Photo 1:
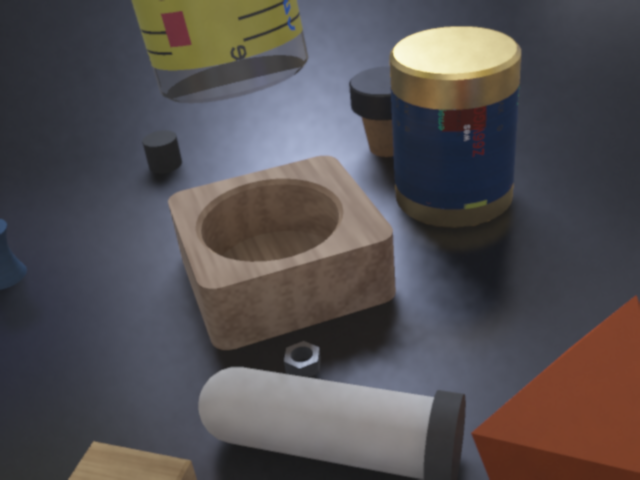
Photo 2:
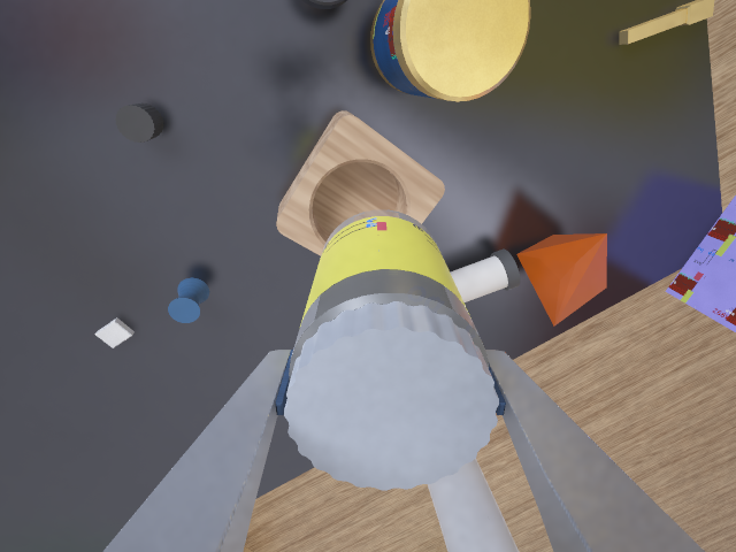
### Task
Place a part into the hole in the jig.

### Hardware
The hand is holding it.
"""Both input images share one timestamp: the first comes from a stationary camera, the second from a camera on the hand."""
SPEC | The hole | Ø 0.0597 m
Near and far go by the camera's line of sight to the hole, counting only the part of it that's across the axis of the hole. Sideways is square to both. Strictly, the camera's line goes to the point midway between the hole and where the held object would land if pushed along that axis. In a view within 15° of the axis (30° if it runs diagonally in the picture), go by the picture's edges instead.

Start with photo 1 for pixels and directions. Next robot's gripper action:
Tilt the part's tail end 5 degrees to the right and 8 degrees toward the viewer, pivoting on its leading end. Shift the part 4.4 mm to the right and 4.2 mm away from the viewer. Then push it straight in.
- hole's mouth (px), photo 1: (269,216)
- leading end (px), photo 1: (235,77)
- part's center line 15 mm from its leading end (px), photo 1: (225,38)
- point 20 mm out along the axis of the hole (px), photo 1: (263,176)
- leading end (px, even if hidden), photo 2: (380,266)
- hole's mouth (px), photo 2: (360,211)
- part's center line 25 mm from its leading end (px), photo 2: (382,290)
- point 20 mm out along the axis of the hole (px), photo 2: (365,222)
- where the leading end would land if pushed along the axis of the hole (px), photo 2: (360,221)
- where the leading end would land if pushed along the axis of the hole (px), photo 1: (260,223)
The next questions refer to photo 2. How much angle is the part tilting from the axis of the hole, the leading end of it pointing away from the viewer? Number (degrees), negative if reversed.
6
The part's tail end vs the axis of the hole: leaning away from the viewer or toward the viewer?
toward
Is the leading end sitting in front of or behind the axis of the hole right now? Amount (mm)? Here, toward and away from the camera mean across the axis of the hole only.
5.5 mm behind
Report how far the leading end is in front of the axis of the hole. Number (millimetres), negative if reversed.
-5.5
